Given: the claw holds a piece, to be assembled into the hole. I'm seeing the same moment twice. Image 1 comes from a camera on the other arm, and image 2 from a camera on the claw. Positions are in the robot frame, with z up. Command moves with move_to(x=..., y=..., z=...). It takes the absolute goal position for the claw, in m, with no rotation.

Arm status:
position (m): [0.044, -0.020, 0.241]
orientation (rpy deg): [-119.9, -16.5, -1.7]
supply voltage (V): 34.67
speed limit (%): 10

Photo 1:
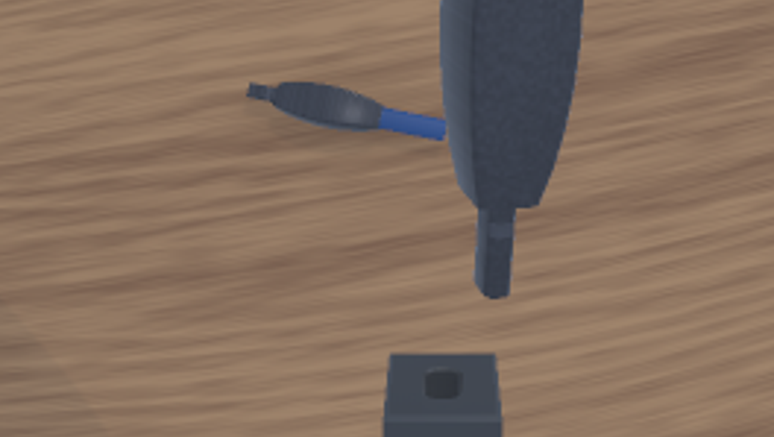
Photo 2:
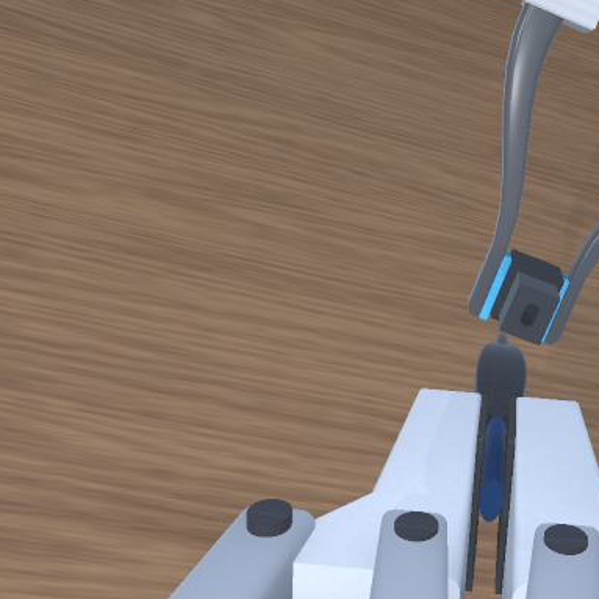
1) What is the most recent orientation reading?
[-119.9, -16.5, -1.7]

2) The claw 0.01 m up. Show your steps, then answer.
Now at [0.044, -0.020, 0.241]
Move by [0.000, 0.000, 0.010]
x: 0.044 + 0.000 = 0.044
y: -0.020 + 0.000 = -0.020
z: 0.241 + 0.010 = 0.251
Answer: move_to(x=0.044, y=-0.020, z=0.251)
